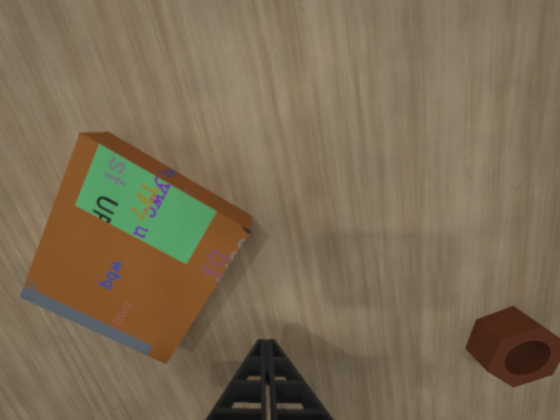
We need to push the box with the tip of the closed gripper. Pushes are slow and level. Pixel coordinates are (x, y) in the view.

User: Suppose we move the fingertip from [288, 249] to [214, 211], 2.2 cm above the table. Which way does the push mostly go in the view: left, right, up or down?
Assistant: left

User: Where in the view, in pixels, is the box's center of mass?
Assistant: [139, 255]

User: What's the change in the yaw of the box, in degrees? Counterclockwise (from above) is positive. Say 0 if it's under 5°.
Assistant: 16
